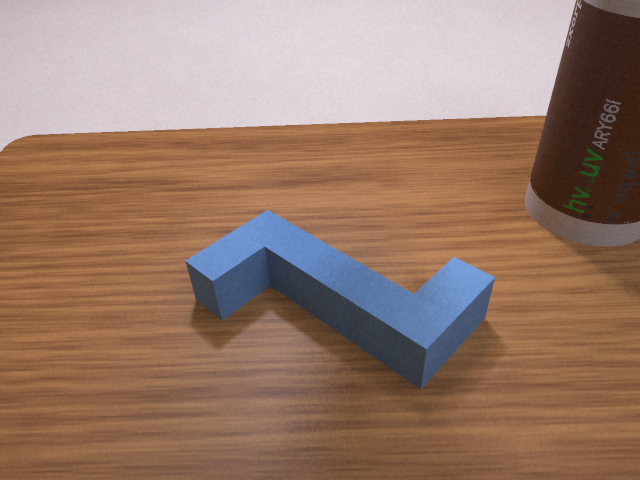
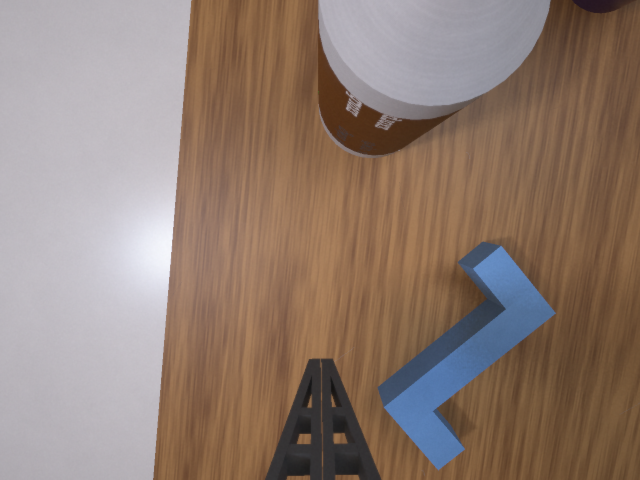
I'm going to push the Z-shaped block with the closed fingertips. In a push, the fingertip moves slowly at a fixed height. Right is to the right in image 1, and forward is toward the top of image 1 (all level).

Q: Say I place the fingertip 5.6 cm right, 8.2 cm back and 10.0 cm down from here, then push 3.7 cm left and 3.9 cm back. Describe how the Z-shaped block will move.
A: It slides, and turns clockwise by about 25° (seen from above).
